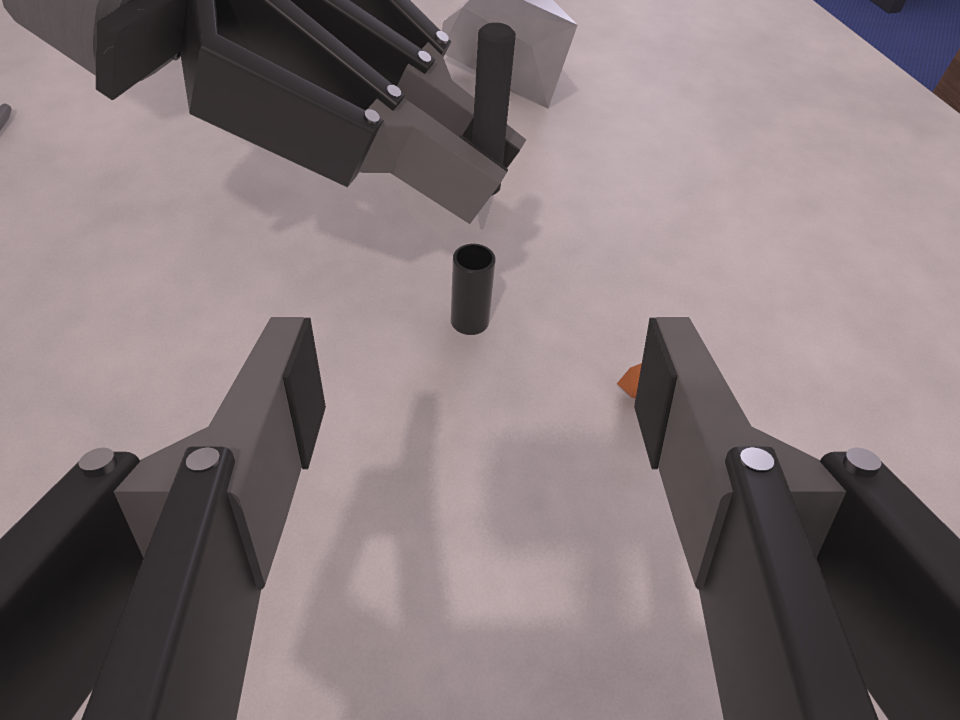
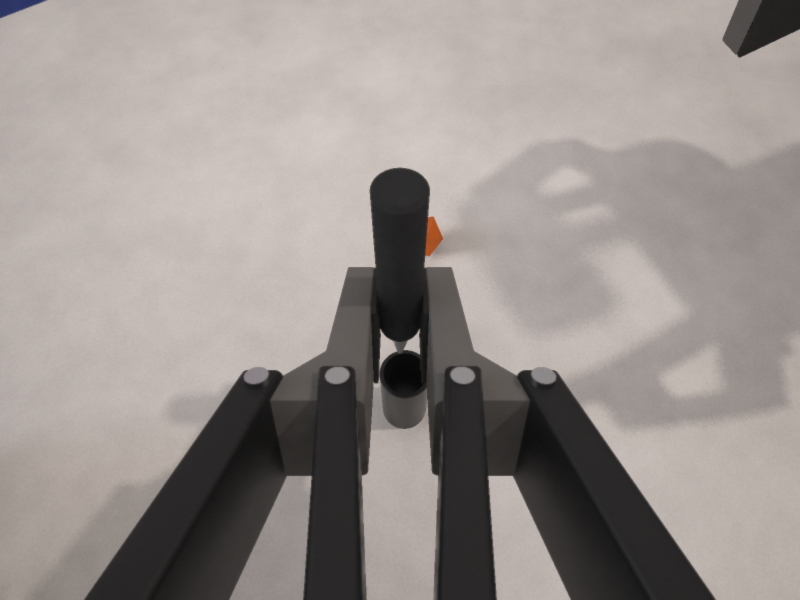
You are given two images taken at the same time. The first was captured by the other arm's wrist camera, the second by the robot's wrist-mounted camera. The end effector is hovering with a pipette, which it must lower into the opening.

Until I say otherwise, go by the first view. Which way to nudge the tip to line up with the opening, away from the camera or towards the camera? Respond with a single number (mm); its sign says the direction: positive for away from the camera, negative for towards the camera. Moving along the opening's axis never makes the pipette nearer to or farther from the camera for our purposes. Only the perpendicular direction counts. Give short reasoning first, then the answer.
The first view: tip at (481, 227), opening at (474, 257)
The second view: tip at (400, 351), opening at (405, 373)
Let g be the gap along the axis, d the offset away from the first view's camera, and s the offset to the right in the first view
s ≈ 2.1 mm
In the first view it looks 11.0 mm out along the axis: 0.73 g + 0.68 d = 11.0
In the second view it looks -1.7 mm across the axis (right is positive): -0.94 d - 0.34 s = -1.7
Solving: g = 14.1 mm, d = 1.0 mm
Answer: -1.0
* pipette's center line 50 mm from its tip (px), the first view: (491, 104)
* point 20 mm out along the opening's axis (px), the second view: (405, 348)
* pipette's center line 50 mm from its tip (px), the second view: (399, 259)
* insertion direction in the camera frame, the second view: [0.00, 0.48, 0.88]
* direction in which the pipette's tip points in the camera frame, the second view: [0.00, 0.48, 0.88]
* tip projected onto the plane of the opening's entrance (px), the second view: (400, 368)
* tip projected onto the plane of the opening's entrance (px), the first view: (479, 256)
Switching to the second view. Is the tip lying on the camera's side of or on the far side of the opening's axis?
far side
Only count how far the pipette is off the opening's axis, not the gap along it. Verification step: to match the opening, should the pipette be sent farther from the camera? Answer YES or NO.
NO
